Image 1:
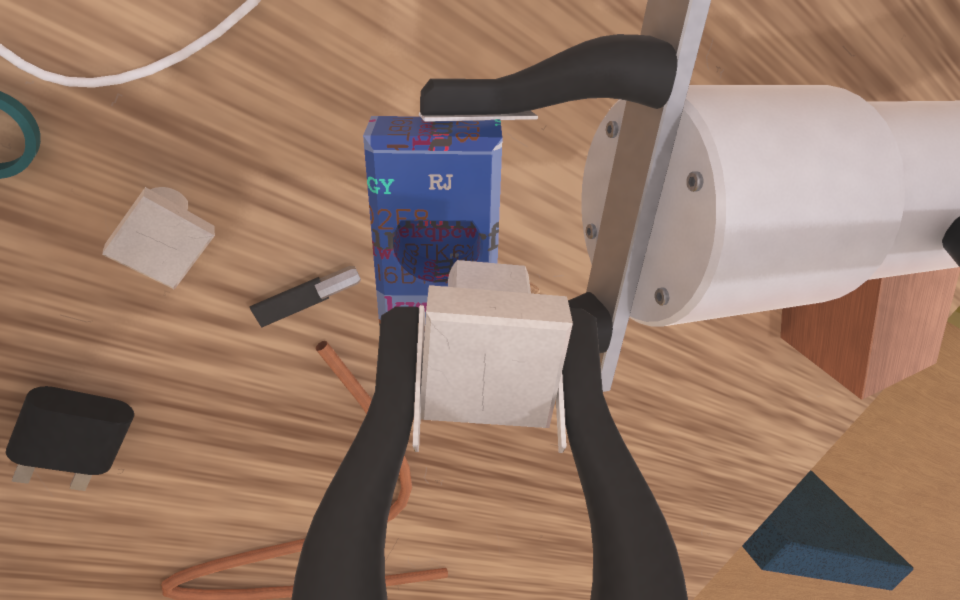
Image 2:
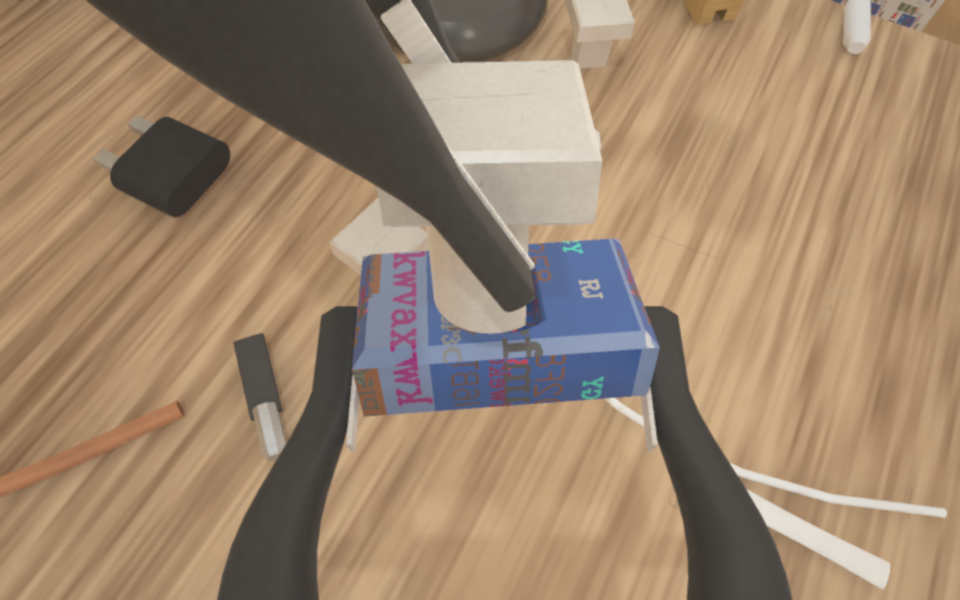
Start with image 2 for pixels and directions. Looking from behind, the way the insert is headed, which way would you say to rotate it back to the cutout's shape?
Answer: Counterclockwise.
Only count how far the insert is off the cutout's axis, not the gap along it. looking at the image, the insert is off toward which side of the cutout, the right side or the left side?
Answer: the left side
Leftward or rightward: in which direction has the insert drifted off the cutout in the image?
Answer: Leftward
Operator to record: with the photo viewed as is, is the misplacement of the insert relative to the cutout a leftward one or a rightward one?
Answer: Leftward
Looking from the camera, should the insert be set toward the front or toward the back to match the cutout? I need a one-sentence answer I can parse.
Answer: It should be set toward the back.
